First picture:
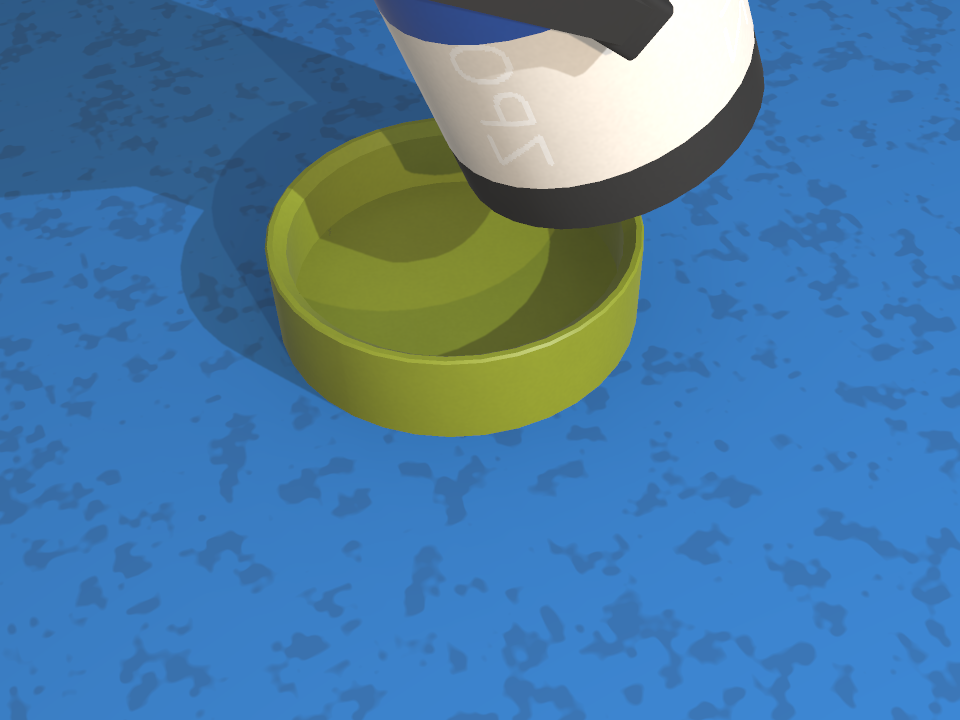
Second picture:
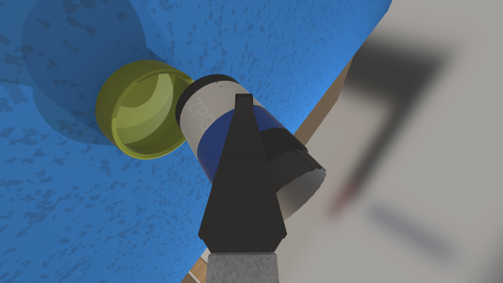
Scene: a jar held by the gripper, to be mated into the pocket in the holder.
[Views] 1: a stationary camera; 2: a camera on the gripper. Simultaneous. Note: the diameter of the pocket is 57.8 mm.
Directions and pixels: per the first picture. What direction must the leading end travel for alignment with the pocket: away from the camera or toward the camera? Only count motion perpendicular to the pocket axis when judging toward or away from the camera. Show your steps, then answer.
The first picture: leading end at (610, 121), pocket at (454, 225)
The second picture: leading end at (210, 107), pocket at (164, 118)
Let g be the gap along the axis, d the offset away from the first picture's camera, and s the offset to the right in the first picture
s ≈ 25.9 mm
In the first picture it looks 15.7 mm out along the axis: 0.77 g + 0.64 d - 0.05 s = 15.7
In the second picture it looks 19.2 mm out along the axis: 0.7 g - 0.53 d + 0.48 s = 19.2
Solving: g = 15.6 mm, d = 7.8 mm
=> toward
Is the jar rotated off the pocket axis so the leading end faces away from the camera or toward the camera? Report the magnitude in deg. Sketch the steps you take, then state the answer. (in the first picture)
If it were straight, the jar would be seen about 55° from end-on
It's seen about 51° from end-on
Its back end leans 55 - 51 = 4° toward the camera, so its leading end points away from the camera
=> away, 4 degrees
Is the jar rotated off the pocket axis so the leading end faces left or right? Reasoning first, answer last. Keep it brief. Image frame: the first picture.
Leading end at (610, 121)
10 mm back along its center line: (593, 75)
If it were straight, that would be at (614, 68)
The difference has a component of 20.8 px left
At about 6.34 px/mm, that's 20.8 / 6.34 = 3.3 mm
Its back end leans asin(3.3 / 10) = 19° that way, so its leading end points right
=> right
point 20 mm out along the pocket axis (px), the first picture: (449, 127)
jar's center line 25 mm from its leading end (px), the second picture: (227, 128)
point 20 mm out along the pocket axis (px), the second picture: (184, 131)
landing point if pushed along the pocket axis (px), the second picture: (195, 98)
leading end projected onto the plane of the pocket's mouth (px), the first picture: (605, 197)
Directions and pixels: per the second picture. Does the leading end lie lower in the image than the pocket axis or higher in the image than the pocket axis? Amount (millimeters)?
higher, 23.0 mm
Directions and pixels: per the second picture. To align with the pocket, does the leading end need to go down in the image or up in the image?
down
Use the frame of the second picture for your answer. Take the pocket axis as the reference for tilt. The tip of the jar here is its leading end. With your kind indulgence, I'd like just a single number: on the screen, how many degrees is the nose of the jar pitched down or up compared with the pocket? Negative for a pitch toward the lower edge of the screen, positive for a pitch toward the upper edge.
+16°
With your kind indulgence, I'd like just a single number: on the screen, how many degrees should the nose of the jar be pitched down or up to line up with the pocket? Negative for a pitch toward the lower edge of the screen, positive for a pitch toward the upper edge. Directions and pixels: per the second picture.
-16°
